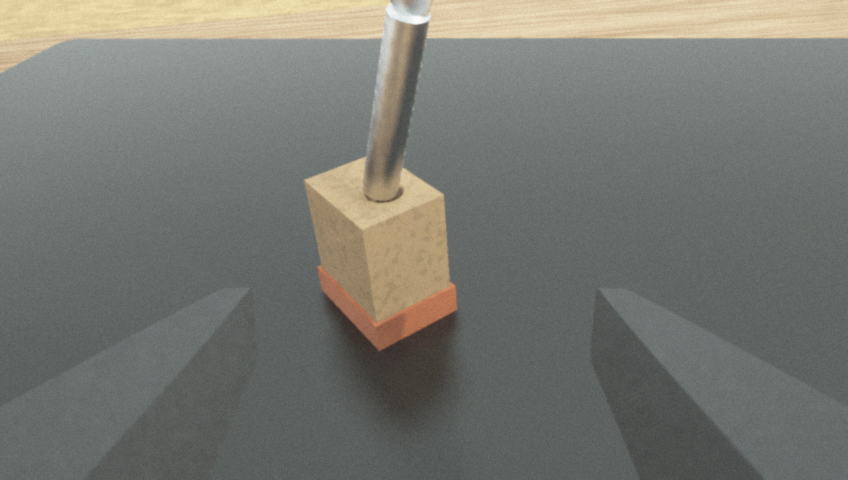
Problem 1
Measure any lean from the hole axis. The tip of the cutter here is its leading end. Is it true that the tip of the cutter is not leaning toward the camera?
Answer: Yes
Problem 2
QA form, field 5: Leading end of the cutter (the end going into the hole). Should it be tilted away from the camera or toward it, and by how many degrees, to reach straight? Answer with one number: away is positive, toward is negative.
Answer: -10°
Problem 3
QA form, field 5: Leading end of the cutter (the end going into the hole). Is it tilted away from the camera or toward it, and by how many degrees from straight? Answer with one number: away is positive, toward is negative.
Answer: 10°
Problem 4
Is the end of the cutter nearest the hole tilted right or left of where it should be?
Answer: left
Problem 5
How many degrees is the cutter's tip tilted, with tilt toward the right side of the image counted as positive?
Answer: -13°
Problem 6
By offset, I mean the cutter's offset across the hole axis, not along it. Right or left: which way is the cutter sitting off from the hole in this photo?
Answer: left
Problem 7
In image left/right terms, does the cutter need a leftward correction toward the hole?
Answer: No
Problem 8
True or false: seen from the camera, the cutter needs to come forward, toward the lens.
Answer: False
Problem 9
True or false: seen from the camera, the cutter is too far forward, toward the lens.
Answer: True
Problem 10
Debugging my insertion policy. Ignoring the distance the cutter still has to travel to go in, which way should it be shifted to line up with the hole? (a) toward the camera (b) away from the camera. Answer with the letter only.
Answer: b
